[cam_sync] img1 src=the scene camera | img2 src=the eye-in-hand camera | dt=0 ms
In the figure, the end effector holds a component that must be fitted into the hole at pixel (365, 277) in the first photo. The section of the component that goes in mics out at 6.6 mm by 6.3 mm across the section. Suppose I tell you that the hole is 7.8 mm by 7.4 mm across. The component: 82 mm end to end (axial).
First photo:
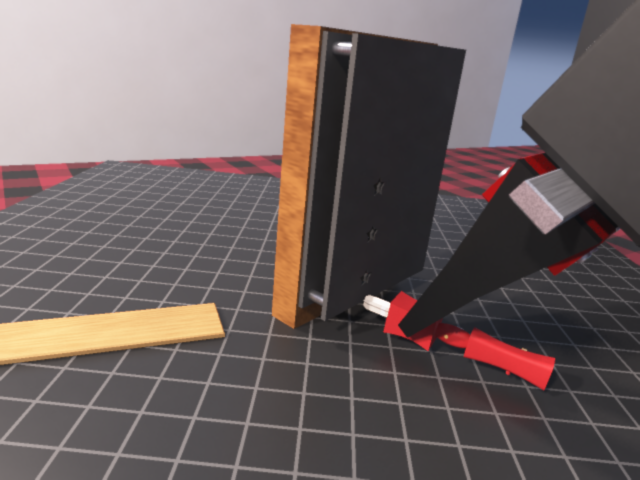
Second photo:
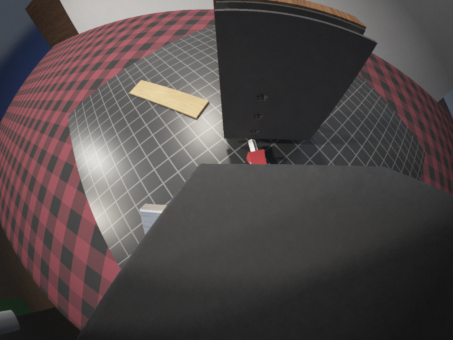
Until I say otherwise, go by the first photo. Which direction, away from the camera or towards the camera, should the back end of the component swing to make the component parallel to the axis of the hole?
Towards

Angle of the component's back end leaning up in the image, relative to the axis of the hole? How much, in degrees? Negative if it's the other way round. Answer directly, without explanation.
+4

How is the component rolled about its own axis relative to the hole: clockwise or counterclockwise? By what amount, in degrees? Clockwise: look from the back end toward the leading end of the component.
Hard to tell from this view: probably between 7° clockwise and 26° counterclockwise. A closer look or another angle would help.

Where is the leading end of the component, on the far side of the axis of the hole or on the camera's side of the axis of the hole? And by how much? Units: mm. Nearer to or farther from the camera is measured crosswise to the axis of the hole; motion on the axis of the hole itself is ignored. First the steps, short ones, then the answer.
The first photo: leading end at (365, 300), hole at (365, 277)
The second photo: leading end at (251, 140), hole at (254, 131)
Let g be the gap along the axis, d the offset away from the first photo's camera, and s the offset downward in the first photo
s ≈ 9.5 mm
In the first photo it looks 4.2 mm out along the axis: 0.87 g + 0.49 d - 0.01 s = 4.2
In the second photo it looks -3.7 mm across the axis (right is positive): 0.76 d - 0.65 s = -3.7
Solving: g = 3.1 mm, d = 3.3 mm
Answer: Far side, 3.3 mm

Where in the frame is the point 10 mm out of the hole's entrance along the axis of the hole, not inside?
(383, 285)

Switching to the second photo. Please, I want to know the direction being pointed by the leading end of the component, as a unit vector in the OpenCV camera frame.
[-0.20, -0.94, 0.27]

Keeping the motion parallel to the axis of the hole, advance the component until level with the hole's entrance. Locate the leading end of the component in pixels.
(250, 137)

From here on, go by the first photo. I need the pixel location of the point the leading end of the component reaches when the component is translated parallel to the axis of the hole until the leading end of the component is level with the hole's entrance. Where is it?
(360, 297)
